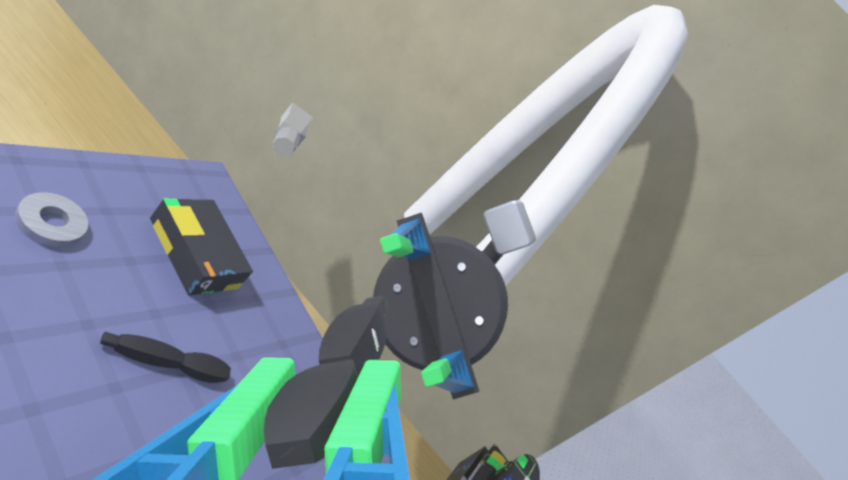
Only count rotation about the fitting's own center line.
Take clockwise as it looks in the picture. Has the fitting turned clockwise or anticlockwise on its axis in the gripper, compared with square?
anticlockwise

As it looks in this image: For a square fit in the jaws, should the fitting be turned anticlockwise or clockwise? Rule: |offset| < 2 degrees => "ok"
clockwise

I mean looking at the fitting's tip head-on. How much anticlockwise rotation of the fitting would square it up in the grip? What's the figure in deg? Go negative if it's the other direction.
11
